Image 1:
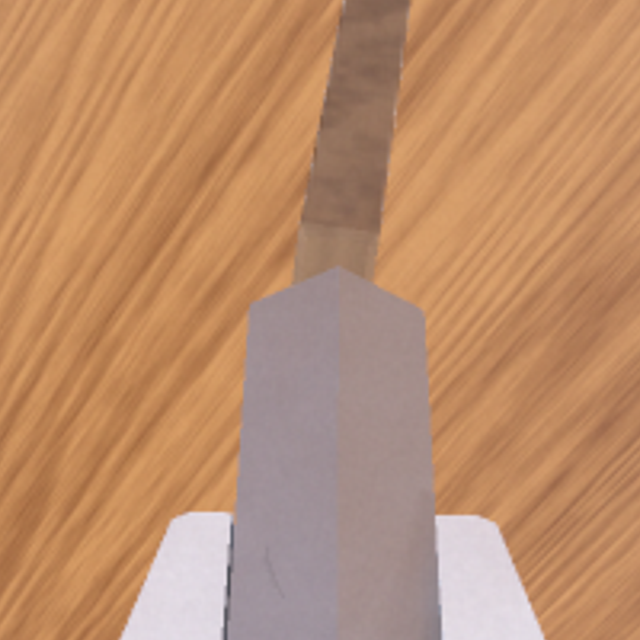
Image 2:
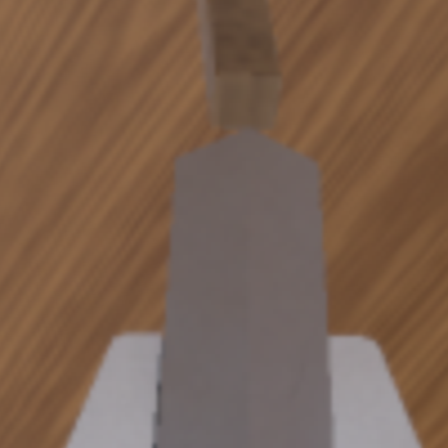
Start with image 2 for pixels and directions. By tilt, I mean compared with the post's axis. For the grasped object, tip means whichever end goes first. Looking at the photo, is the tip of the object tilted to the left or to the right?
To the right.
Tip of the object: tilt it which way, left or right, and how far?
4.8° to the left
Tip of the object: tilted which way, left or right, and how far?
4.8° to the right
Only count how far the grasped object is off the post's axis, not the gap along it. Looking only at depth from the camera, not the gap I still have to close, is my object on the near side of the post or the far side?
It's on the far side.
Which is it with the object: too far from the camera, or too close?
Too far from the camera, 0.8 mm.
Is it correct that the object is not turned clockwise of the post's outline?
Yes
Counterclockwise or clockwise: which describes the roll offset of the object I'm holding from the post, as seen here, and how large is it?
Counterclockwise, 4.0°.
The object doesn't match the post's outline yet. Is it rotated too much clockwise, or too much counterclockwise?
It's rotated too much counterclockwise.
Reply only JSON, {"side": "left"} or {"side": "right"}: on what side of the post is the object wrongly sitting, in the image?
{"side": "left"}
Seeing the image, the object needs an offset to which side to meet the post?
The right
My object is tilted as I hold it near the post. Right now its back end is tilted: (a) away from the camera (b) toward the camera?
b
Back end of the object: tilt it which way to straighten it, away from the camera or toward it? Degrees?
Away from the camera, 1.6°
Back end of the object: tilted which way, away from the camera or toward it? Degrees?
Toward the camera, 1.6°
